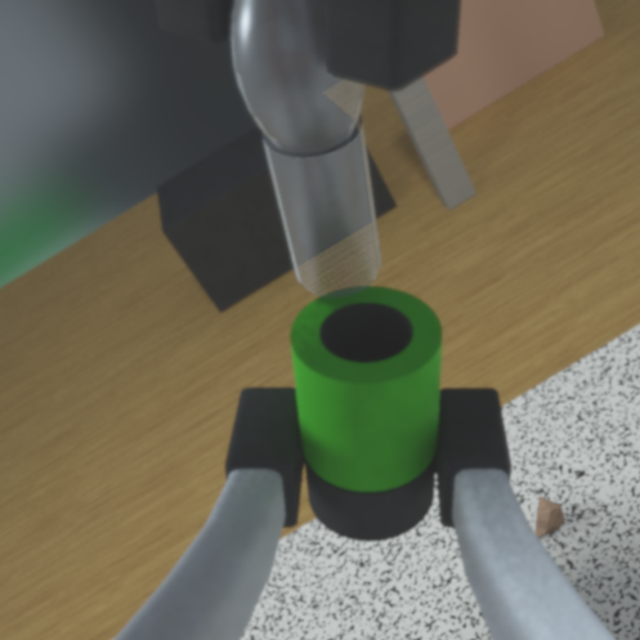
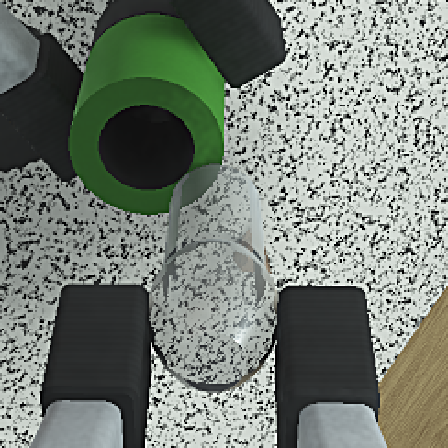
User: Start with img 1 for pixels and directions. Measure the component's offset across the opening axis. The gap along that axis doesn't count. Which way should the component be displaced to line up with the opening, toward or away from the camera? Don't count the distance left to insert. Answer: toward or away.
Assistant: toward
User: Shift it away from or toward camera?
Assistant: Toward
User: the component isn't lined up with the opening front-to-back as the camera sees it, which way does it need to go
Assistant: forward, toward the camera
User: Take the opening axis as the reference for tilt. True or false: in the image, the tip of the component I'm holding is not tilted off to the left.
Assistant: True
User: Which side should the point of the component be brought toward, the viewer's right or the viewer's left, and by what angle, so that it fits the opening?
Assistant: The viewer's left, 5°
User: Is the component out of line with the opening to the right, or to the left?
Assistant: left
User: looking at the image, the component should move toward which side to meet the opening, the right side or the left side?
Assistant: the right side
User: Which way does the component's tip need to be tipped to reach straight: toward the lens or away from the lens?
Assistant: Toward the lens, by 7°.
